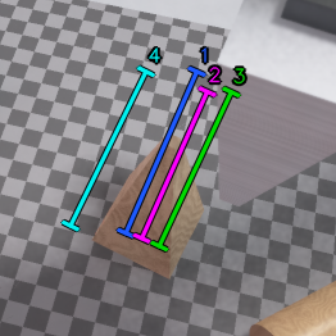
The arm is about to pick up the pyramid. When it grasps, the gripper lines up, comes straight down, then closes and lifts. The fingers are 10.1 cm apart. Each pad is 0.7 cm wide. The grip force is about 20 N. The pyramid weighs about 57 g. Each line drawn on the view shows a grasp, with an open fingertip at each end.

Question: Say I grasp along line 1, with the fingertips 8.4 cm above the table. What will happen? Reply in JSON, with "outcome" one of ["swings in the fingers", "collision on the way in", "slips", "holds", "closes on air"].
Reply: {"outcome": "holds"}
